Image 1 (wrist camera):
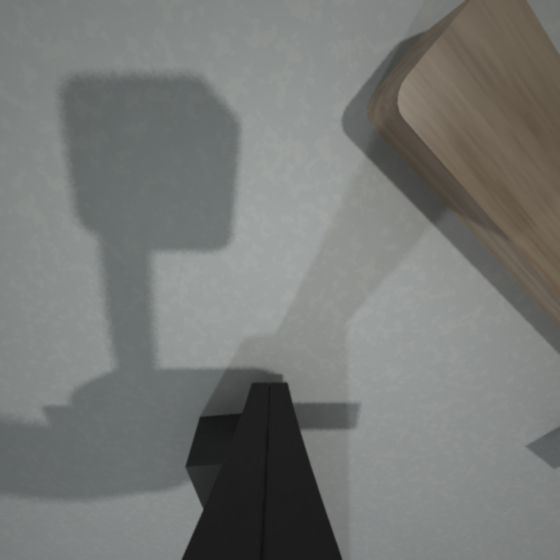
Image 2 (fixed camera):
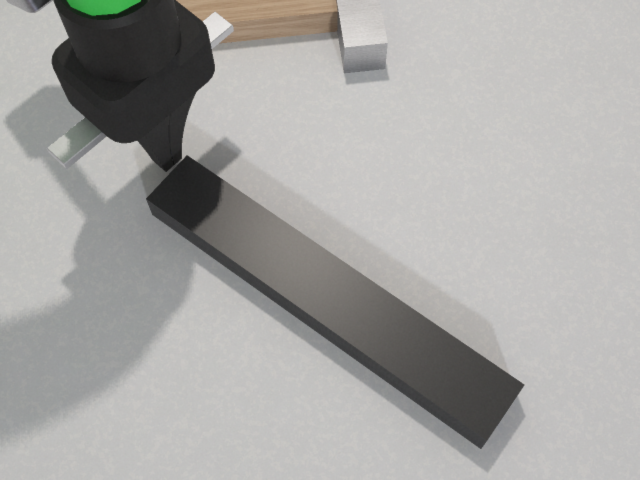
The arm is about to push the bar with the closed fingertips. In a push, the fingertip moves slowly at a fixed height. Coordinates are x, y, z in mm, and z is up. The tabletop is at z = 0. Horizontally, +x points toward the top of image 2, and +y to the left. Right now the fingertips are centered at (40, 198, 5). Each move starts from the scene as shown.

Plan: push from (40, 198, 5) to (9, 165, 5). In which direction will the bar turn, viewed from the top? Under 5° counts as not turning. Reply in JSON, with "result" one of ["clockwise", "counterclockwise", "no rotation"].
{"result": "no rotation"}

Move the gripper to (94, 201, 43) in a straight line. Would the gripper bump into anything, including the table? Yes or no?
No

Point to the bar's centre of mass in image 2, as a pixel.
(325, 294)
